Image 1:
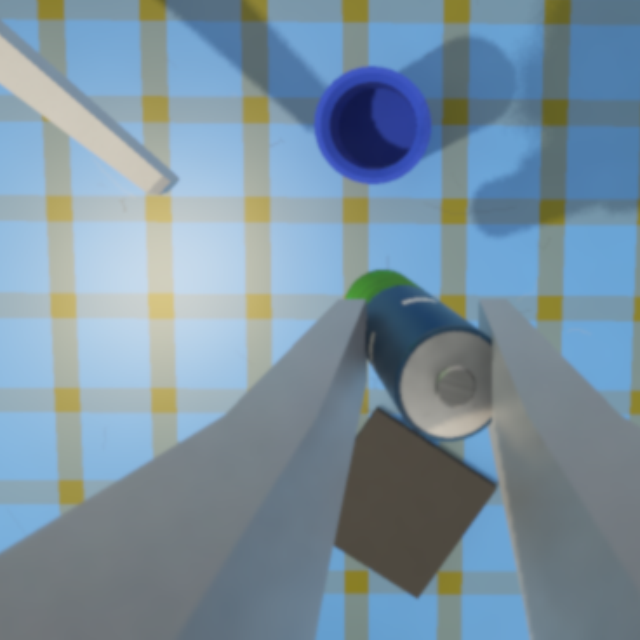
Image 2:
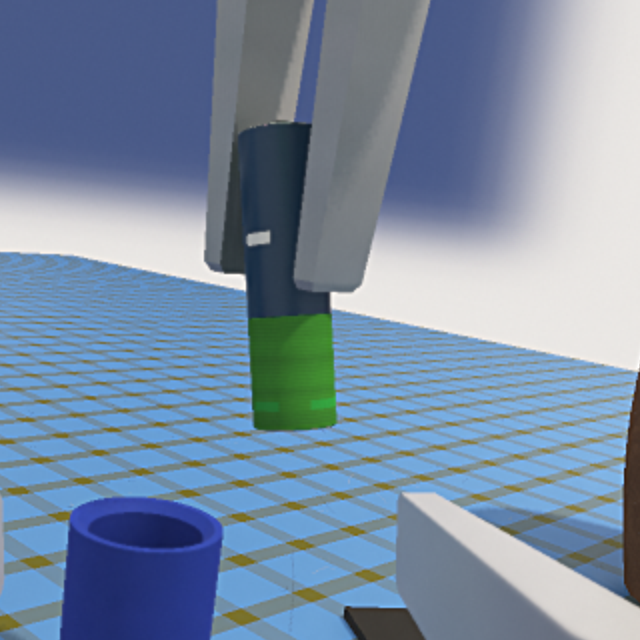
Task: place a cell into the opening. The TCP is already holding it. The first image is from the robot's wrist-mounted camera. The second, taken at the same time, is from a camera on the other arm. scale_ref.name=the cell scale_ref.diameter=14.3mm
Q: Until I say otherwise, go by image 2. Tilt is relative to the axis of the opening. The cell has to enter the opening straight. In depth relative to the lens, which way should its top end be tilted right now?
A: Toward the lens
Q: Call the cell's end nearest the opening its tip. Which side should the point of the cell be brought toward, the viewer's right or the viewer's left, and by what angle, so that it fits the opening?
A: The viewer's left, 10.0°
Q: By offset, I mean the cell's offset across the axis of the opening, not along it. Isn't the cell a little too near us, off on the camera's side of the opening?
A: No
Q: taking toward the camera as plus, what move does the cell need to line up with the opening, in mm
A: +25.7 mm
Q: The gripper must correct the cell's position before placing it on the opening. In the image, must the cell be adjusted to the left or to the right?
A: To the left
